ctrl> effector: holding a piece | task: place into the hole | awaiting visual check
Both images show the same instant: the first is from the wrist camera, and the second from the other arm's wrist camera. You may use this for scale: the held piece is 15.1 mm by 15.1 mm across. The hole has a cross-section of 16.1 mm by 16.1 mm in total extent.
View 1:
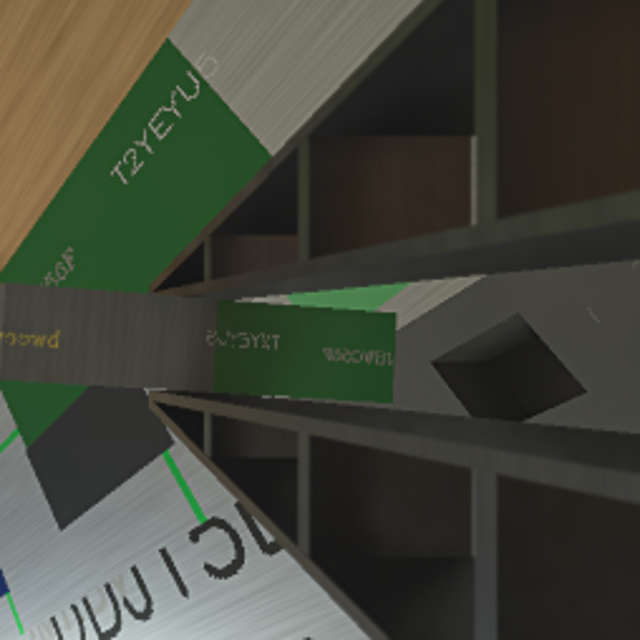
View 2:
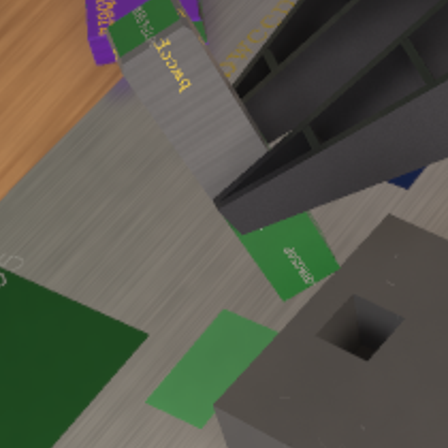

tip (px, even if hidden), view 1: [361, 358]
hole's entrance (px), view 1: [502, 375]
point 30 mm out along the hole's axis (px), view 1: [397, 378]
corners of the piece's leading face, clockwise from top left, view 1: [333, 322], [396, 319], [392, 397], [329, 393]
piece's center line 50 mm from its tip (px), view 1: [94, 340]
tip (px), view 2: [303, 267]
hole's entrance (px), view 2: [360, 327]
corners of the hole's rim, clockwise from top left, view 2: [353, 293], [405, 318], [367, 362], [314, 335]
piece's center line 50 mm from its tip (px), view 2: [197, 106]
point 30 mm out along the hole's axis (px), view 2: [344, 237]
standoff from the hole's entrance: 22.3 mm
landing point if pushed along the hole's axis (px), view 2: [317, 331]
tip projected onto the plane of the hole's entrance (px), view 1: [436, 357]
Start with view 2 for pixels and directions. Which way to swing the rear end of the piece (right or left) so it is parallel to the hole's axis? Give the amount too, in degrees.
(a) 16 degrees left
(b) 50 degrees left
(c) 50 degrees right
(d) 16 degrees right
d
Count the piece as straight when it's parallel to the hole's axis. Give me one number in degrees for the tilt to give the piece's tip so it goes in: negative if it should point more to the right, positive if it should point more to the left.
+16°
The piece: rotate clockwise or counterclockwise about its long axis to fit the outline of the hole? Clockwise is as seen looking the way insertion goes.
counterclockwise
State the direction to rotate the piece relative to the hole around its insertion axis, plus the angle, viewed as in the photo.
counterclockwise, 34°
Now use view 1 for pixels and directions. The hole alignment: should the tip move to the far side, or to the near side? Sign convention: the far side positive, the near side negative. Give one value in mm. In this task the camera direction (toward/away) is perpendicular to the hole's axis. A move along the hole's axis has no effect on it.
-9.9
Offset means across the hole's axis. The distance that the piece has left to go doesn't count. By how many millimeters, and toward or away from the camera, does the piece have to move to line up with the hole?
9.9 mm toward the camera.
